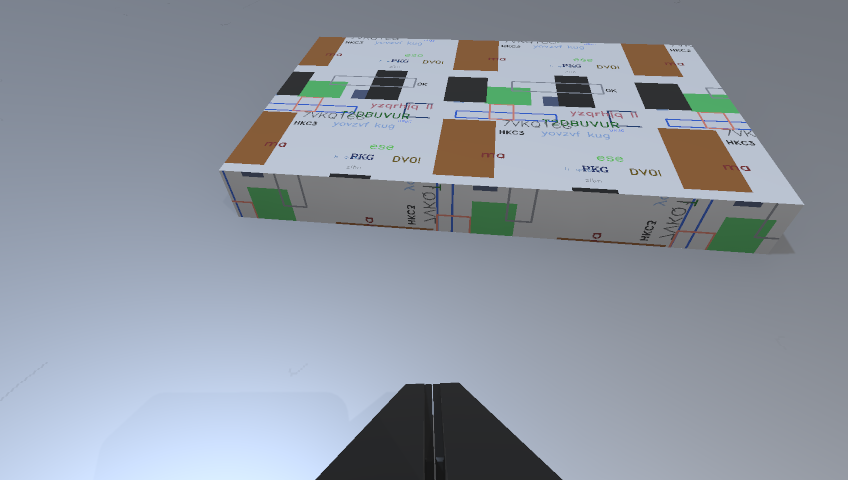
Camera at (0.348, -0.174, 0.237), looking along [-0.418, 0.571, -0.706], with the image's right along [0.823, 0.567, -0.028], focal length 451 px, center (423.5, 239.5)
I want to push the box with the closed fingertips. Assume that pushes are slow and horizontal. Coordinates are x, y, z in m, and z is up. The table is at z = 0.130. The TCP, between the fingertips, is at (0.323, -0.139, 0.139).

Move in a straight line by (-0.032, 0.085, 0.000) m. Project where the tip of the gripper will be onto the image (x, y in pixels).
(490, 172)

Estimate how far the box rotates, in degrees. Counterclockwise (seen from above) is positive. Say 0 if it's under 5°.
0
